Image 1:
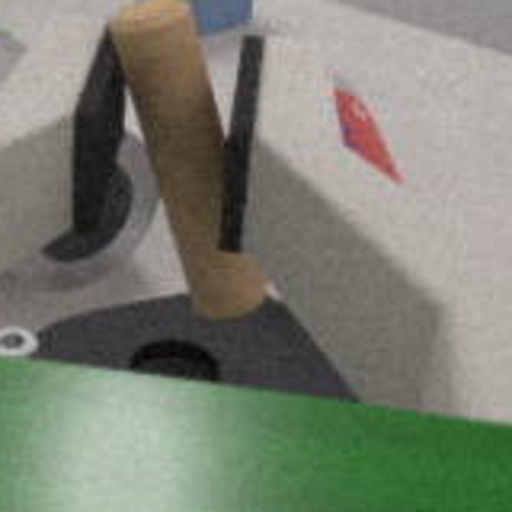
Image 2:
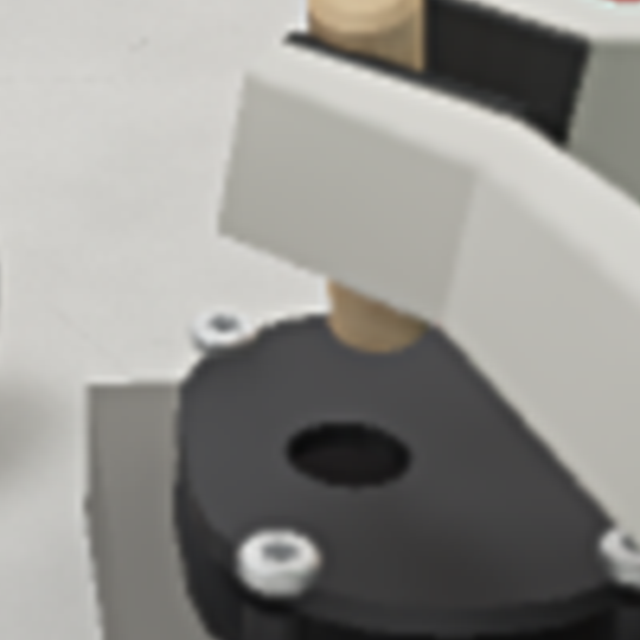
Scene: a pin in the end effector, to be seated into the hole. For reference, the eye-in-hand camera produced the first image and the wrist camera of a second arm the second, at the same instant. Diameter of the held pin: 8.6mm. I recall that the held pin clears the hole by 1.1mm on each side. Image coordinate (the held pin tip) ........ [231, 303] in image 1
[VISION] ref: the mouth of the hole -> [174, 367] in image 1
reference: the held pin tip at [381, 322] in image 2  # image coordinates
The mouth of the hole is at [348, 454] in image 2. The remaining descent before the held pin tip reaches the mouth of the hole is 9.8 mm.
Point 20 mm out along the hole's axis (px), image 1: [186, 218]
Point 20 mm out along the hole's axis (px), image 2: [365, 241]
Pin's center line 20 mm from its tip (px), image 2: [371, 146]
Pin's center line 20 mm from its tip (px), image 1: [187, 148]
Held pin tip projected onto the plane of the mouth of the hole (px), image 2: [372, 422]

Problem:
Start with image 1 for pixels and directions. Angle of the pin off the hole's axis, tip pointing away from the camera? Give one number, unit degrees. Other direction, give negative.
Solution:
0
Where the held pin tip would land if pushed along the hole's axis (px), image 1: [224, 373]

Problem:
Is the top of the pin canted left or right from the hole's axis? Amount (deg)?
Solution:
19° left

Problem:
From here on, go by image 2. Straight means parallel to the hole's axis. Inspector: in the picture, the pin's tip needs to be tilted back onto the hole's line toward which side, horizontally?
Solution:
Left

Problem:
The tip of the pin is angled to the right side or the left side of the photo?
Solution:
It is angled to the right side.
